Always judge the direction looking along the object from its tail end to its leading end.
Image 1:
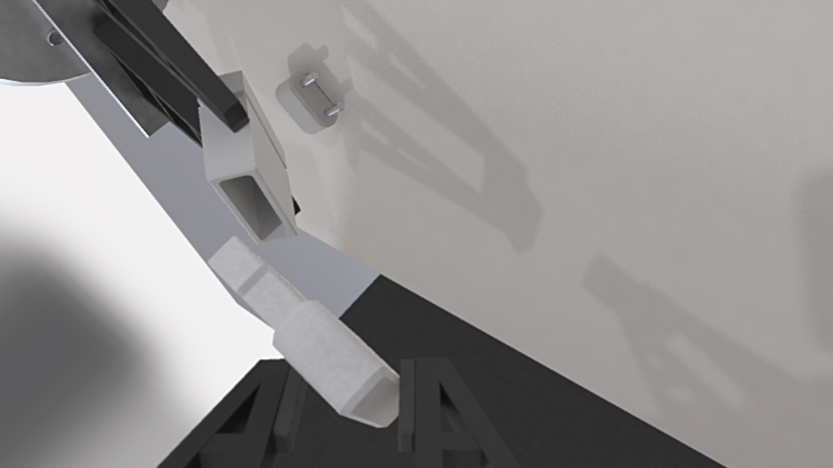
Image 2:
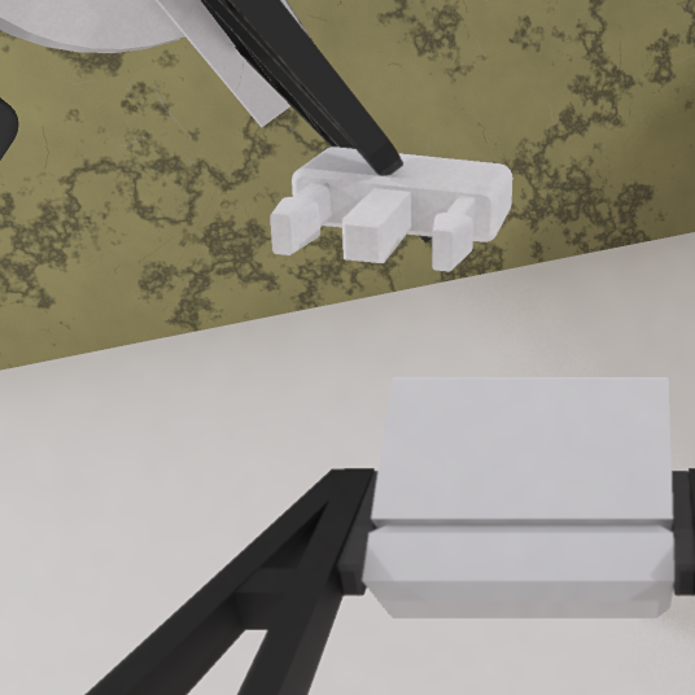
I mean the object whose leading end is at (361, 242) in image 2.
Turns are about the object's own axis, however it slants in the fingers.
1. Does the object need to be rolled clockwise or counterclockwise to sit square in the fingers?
Clockwise
